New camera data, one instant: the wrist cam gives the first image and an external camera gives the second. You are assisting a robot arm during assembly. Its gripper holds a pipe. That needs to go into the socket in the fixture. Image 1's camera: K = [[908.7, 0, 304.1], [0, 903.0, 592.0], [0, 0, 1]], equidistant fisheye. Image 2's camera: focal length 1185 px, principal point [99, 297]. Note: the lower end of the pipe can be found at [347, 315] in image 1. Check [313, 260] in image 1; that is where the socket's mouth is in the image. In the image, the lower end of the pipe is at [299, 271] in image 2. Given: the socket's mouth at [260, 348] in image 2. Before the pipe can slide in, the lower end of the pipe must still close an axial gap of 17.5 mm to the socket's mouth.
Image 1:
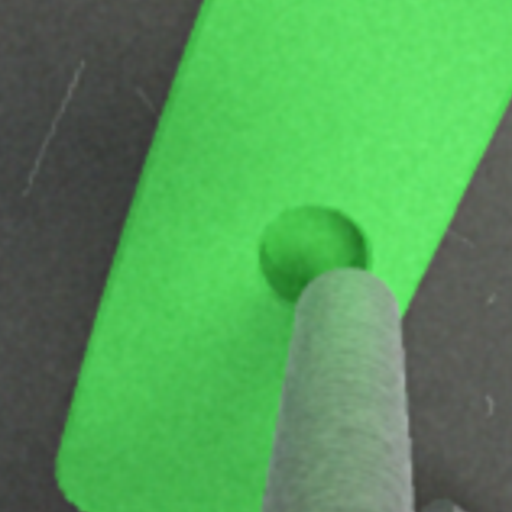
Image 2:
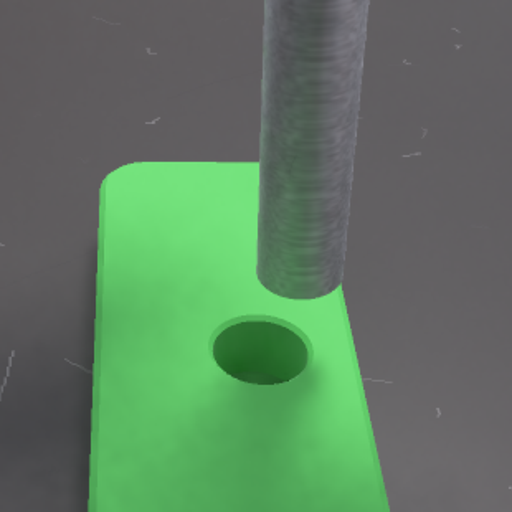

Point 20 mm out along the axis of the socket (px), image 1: [315, 308]
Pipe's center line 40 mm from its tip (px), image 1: [340, 469]
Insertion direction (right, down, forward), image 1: [0.00, -0.65, 0.76]
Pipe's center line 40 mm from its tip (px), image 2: [312, 58]
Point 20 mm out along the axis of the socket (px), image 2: [270, 258]
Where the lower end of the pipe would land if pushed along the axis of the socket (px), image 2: [289, 349]
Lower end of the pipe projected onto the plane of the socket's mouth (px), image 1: [343, 273]

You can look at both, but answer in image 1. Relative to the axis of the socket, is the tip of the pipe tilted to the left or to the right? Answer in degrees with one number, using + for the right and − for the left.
+3

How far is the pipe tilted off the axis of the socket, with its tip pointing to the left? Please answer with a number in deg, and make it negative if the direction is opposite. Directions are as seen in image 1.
-3

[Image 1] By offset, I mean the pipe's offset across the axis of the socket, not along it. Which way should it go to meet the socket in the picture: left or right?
Left

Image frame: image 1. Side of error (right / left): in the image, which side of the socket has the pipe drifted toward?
Right

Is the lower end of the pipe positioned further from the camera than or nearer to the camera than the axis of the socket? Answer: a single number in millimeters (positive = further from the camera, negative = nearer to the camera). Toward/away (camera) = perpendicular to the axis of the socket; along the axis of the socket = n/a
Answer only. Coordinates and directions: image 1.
+2.5

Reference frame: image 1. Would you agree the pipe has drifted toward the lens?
No
